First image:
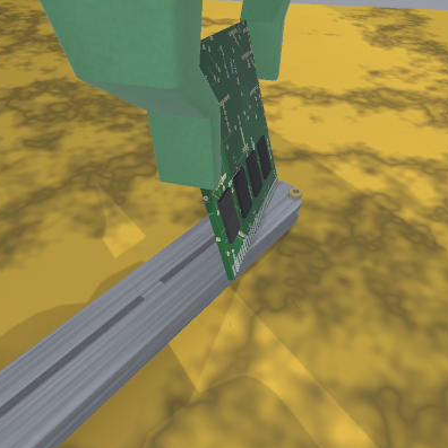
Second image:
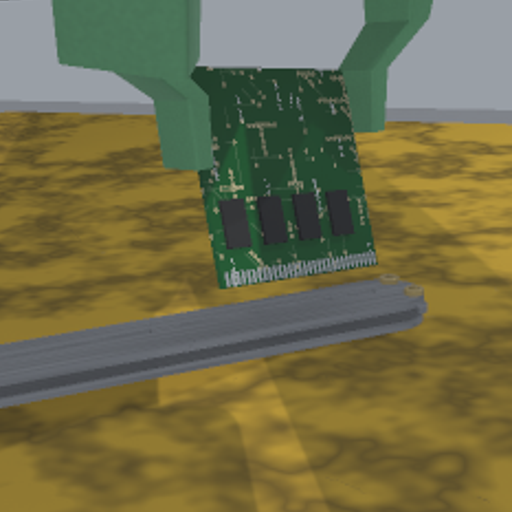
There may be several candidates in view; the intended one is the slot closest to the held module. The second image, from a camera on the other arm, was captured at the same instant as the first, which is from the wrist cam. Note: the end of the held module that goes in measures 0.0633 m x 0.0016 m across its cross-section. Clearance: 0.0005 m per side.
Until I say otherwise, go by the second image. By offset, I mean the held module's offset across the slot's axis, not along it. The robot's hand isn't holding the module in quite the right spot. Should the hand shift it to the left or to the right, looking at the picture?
It should shift it to the left.
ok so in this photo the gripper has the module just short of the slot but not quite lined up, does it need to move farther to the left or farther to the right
farther to the left
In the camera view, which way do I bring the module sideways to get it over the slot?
To the left
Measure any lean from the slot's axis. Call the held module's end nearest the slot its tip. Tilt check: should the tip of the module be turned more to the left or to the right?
left
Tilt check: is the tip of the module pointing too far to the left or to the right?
right
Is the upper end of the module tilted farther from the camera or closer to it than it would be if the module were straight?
farther
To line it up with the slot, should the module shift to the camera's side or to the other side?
the other side
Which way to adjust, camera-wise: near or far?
Far.
